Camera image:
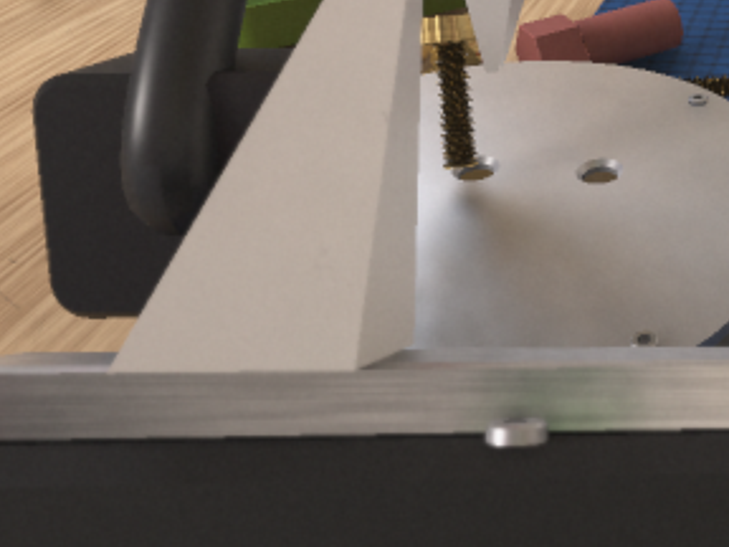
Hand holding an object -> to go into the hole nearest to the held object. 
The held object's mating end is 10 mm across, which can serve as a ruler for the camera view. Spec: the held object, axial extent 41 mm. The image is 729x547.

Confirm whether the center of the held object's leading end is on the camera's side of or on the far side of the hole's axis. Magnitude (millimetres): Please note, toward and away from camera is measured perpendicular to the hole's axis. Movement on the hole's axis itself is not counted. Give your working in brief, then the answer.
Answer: Tip at x=461, y=166, hole at x=475, y=168
Gap along the axis ≈ 6.0 mm
Pushed straight in, it lands at x=463, y=185
Its miss has a component of 14.4 px towards the camera
Scale that way ≈ 1.83 px/mm
Offset = 14.4 / 1.83 = 7.9 mm
Final answer: Camera's side, 7.9 mm

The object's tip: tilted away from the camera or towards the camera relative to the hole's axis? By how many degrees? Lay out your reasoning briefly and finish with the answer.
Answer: If it were straight, the object would be seen about 60° from end-on
It's seen about 85° from end-on
Its top leans 85 - 60 = 25° away from the camera, so its tip points towards the camera
Final answer: Towards, 25°

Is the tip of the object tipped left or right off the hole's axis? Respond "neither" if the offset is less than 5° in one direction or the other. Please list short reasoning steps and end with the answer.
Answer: Tip at x=461, y=166
30 mm back along its center line: x=451, y=57
If it were straight, that would be at x=447, y=68
The difference has a component of 5.1 px right
At about 3.82 px/mm, that's 5.1 / 3.82 = 1.3 mm
Its top leans asin(1.3 / 30) = 2° that way, so its tip points left
Final answer: neither

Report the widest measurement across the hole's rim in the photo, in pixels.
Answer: 37 px

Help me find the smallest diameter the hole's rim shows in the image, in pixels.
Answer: 18 px

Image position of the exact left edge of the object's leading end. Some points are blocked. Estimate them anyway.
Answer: x=443, y=168

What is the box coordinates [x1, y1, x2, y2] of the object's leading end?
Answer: [443, 163, 478, 169]

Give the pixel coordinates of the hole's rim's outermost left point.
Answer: x=457, y=171
